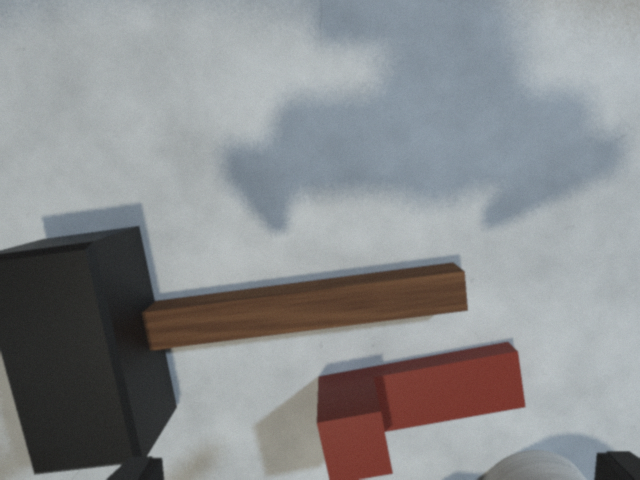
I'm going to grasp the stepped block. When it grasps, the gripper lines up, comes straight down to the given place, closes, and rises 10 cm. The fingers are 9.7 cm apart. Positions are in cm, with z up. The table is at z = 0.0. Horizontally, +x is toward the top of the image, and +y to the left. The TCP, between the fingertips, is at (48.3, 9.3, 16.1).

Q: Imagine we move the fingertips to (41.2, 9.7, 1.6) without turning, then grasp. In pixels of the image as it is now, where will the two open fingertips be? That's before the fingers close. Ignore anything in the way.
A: (254, 411) and (423, 409)

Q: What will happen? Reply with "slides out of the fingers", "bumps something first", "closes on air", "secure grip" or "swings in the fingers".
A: secure grip
